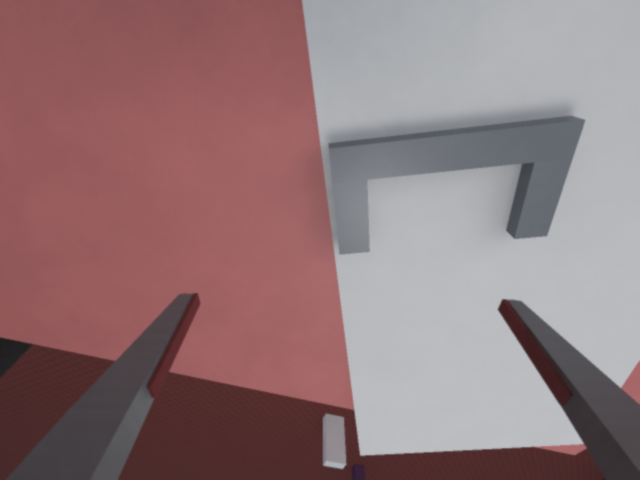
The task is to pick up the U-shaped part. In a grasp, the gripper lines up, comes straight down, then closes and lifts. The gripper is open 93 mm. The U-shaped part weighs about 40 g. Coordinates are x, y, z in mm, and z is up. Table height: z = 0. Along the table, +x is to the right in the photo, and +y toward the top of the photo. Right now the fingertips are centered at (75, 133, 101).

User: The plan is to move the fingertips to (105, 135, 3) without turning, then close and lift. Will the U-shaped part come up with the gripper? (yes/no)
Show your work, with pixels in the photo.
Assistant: Open fingertips: (309, 176) and (471, 180)
Their height above the table: 3 mm
Way in: clear.
The fingers overlap it by 7 mm from their tips.
Width at the pads: 19 mm
Once gripped, the pads press on it about 5° from head-on.
Weight: about 40 g
Center of mass: (445, 176), 54 mm horizontally from the middle of where it's gripped
The pads can hold that.
Answer: yes

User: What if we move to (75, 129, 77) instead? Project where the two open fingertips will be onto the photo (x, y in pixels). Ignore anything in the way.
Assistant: (222, 263) and (466, 268)

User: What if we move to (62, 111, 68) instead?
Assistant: (207, 283) and (419, 287)

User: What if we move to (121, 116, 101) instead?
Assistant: (348, 335) and (622, 340)

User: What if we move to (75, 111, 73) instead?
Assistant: (232, 291) and (451, 295)

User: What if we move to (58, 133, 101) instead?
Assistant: (146, 297) and (445, 303)

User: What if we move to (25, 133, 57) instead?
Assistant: (117, 226) and (334, 231)
